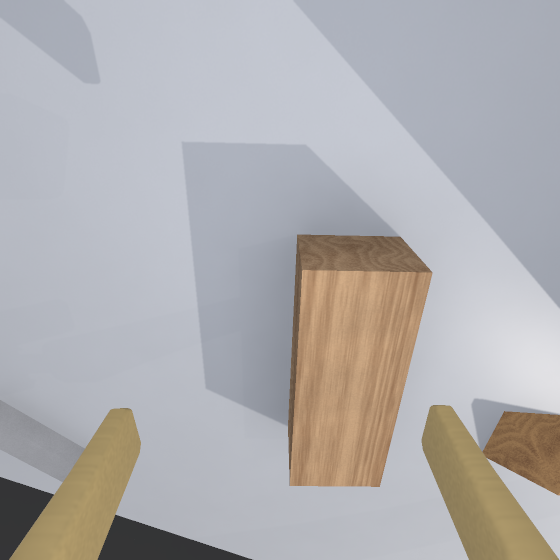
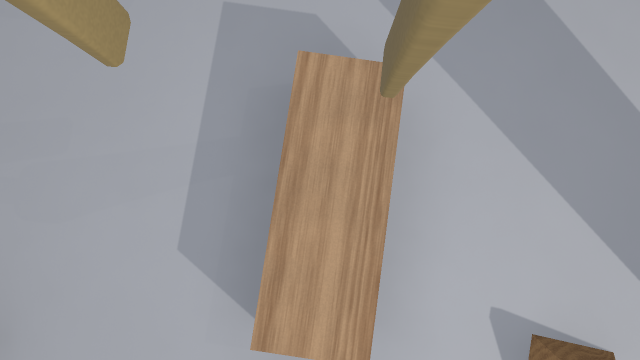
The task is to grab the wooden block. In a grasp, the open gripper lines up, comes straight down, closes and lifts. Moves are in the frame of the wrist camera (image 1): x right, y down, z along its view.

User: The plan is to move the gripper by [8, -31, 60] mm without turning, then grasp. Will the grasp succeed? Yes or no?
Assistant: No

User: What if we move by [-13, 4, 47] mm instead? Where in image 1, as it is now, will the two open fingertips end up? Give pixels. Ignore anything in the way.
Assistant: [152, 388] and [345, 386]

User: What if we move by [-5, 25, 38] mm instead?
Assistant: [165, 450] and [371, 448]
